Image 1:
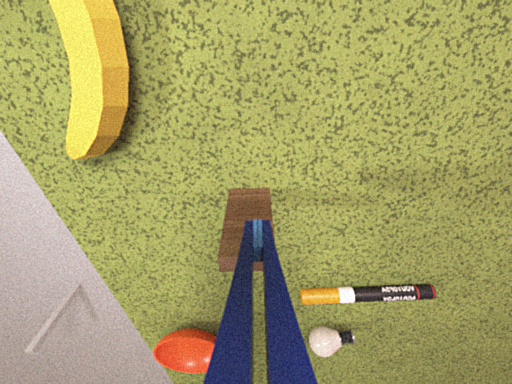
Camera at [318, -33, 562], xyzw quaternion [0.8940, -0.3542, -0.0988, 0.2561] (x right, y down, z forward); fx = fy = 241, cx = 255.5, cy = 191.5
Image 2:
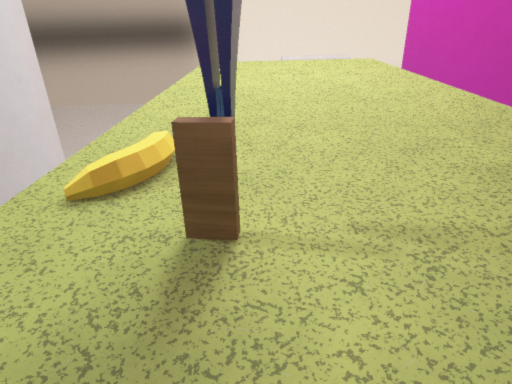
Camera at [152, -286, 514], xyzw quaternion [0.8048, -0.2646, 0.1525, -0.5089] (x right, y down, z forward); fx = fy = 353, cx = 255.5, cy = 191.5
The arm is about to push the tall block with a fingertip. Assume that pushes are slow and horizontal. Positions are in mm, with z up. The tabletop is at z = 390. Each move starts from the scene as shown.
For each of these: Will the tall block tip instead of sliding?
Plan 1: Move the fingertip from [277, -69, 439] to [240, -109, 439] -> Yes.
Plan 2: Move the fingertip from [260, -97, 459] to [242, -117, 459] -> Yes.
